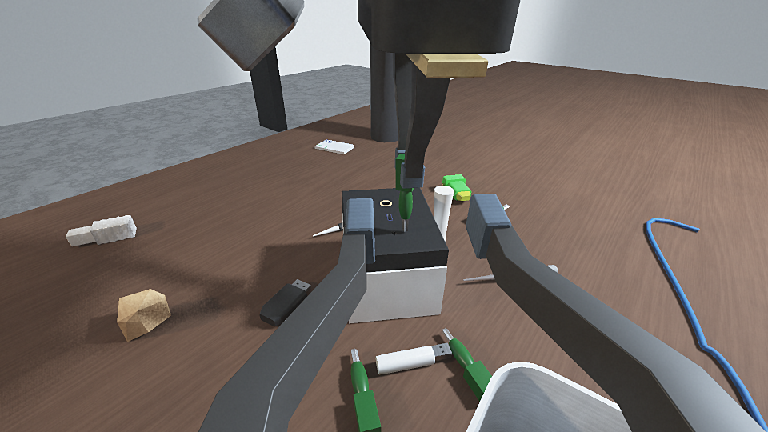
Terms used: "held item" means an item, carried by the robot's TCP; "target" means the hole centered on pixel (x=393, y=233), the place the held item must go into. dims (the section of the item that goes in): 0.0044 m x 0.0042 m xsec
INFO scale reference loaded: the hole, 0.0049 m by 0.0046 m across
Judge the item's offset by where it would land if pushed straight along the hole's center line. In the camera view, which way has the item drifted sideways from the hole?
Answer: To the right

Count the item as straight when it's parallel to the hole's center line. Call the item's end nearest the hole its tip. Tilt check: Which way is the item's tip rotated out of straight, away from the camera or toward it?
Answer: The tip is rotated 5° toward the camera.

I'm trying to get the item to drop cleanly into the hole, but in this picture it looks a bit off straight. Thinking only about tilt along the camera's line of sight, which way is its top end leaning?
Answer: Away from the camera

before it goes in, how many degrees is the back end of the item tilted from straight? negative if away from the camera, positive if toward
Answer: -5°
